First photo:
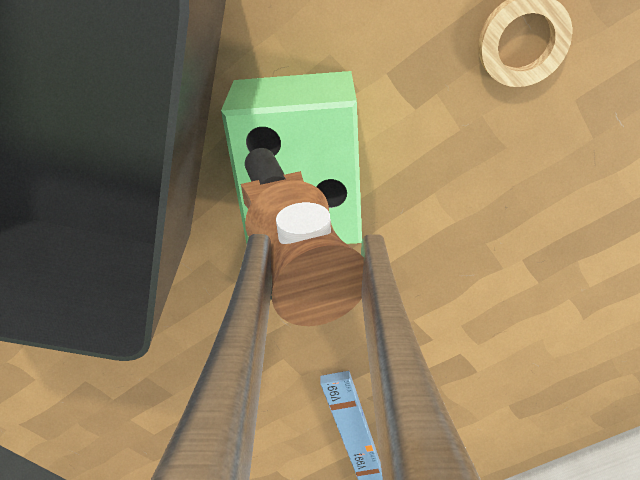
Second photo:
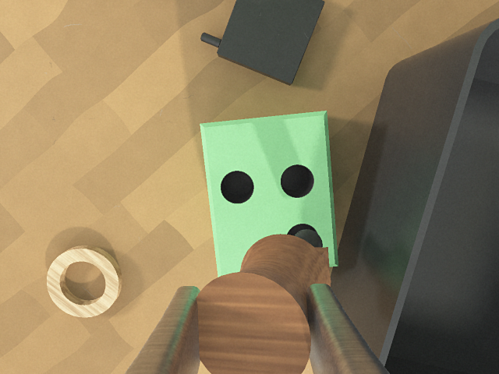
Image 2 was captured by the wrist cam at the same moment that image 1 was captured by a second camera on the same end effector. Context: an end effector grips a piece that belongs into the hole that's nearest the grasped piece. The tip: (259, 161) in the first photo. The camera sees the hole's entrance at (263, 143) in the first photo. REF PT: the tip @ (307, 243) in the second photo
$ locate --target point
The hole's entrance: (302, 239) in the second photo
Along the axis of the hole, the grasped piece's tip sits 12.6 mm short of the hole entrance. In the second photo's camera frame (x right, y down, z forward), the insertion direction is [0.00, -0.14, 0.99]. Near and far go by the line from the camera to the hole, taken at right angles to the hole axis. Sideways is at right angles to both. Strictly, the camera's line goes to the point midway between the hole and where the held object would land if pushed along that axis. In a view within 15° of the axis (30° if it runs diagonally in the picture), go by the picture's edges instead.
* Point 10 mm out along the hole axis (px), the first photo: (261, 154)
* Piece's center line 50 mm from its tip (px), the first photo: (296, 236)
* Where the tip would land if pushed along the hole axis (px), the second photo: (303, 235)
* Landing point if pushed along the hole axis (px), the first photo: (262, 147)
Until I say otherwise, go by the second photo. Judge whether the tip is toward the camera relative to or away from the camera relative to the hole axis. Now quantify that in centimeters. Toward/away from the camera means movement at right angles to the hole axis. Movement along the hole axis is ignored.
Toward, 0.16 cm
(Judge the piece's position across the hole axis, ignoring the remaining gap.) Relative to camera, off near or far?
Near
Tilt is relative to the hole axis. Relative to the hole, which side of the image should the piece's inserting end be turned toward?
Left
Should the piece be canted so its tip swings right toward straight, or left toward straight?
Left
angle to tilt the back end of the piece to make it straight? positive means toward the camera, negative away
-9°
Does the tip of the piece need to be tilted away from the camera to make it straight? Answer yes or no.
no
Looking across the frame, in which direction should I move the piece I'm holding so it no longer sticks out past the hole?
To the left.
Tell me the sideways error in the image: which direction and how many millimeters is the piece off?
Right, 1.2 mm
